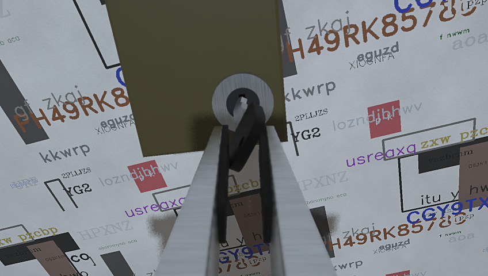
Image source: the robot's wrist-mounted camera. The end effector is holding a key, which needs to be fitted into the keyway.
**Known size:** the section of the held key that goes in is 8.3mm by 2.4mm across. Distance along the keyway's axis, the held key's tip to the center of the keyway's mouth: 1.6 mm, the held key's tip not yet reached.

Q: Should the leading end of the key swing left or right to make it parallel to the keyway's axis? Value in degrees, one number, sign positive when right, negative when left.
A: +2
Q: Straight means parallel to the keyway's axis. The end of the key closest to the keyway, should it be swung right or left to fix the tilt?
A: It should be swung right.
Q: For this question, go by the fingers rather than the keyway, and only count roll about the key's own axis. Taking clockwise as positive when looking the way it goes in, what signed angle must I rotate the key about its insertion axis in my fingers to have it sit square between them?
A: -26°
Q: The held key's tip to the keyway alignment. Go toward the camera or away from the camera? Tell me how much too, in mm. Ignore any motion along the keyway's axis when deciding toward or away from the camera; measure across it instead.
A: Away, 2 mm
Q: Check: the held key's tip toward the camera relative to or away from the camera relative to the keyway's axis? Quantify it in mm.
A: Toward, 2 mm
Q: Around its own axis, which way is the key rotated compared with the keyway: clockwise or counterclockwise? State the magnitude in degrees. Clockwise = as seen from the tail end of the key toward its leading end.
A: Clockwise, 32°
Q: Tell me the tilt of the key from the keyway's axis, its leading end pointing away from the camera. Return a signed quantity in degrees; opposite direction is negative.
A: 0
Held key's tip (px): [239, 101]
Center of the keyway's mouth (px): [242, 104]
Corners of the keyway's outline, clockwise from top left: [238, 94], [245, 93], [247, 113], [240, 113]
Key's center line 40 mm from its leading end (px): [245, 139]
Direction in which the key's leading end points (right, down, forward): [-0.05, -0.39, 0.92]
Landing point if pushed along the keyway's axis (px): [239, 100]
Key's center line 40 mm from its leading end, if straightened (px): [240, 140]
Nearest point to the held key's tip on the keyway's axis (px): [243, 105]
